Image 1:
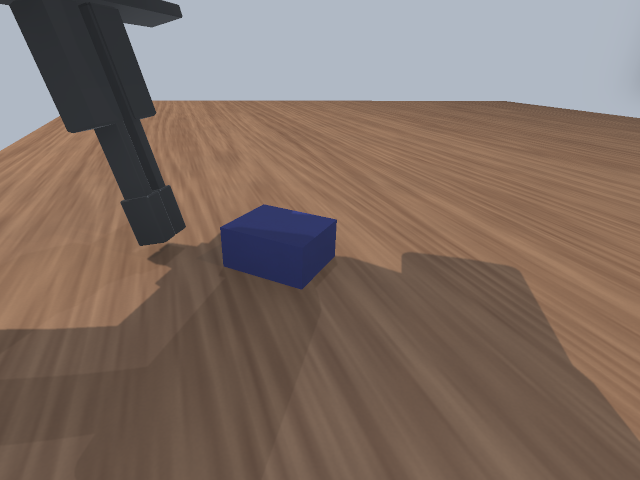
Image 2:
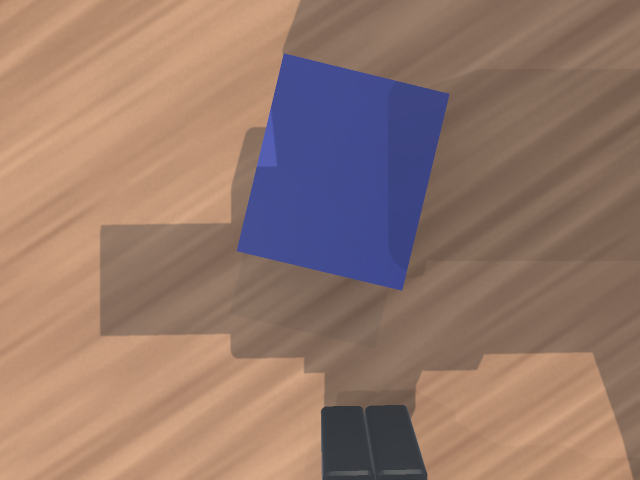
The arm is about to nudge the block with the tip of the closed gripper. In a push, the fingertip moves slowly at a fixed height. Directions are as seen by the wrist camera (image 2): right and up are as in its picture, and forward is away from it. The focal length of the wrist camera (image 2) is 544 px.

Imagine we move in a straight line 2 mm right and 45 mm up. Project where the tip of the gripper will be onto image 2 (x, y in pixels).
[372, 219]

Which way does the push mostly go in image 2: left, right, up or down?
up

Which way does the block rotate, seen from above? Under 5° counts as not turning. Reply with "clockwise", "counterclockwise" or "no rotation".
counterclockwise

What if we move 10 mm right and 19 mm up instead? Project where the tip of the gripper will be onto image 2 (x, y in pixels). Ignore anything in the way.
[413, 343]

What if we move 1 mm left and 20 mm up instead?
[358, 340]

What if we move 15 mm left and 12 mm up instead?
[291, 376]
